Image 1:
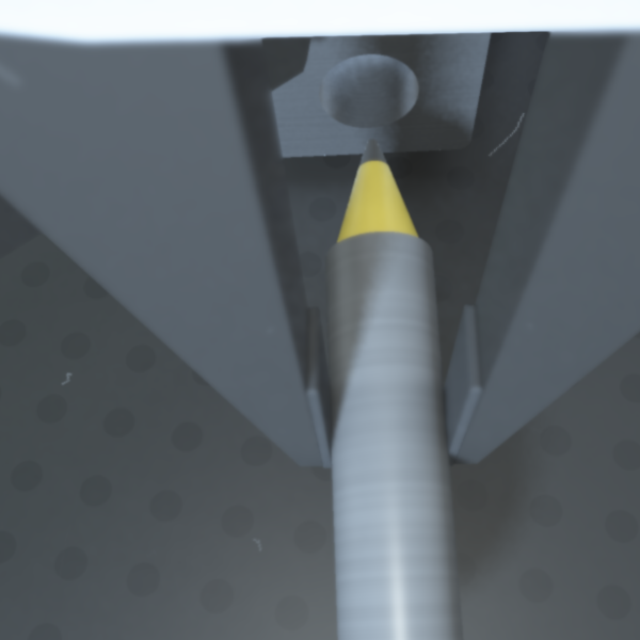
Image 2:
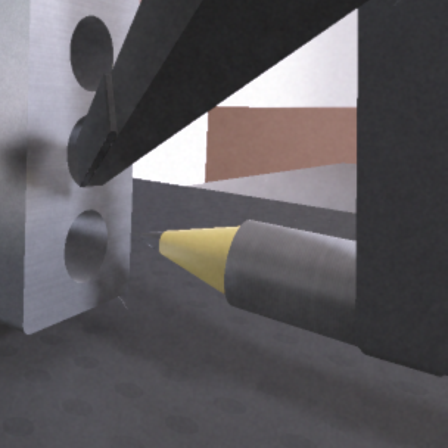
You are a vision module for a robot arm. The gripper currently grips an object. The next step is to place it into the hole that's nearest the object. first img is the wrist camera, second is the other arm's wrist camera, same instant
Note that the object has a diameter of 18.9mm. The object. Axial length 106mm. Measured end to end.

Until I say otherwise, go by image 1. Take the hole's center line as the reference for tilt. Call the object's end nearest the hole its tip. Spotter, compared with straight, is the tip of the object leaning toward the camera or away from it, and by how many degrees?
Toward the camera, 3.1°

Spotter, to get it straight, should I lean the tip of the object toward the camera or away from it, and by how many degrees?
Away from the camera, 3.1°

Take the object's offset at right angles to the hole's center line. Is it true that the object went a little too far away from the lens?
No
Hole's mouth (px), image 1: (368, 93)
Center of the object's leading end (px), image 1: (372, 142)
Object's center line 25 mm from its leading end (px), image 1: (379, 264)
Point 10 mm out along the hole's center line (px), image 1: (371, 134)
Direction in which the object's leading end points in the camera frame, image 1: [-0.04, -0.96, 0.29]
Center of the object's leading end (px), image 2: (142, 236)
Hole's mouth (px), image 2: (86, 246)
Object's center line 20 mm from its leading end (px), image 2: (223, 258)
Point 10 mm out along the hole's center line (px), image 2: (119, 253)
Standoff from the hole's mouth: 16.5 mm
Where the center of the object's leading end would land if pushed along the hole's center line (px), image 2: (87, 225)
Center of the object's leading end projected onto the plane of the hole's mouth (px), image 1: (367, 72)
